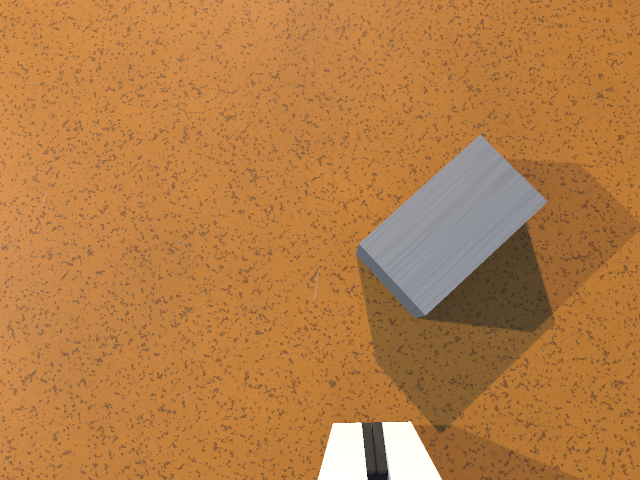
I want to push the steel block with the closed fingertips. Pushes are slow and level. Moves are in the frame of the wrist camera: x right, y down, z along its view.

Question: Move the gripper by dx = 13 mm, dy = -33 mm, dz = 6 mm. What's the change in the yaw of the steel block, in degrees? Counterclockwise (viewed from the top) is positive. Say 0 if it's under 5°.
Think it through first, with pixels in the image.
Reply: The push goes from [371, 429] to [420, 292].
In the image, it goes mostly up.
The center of mass is at [446, 229]. Projected to the push's height, it's at [443, 232].
The push's line passes through the center of mass.
Pushing up, through the center of mass, slides it with almost no turn.
Answer: 0

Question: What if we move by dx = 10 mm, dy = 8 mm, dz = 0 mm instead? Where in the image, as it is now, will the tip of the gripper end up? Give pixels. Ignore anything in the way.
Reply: [410, 461]
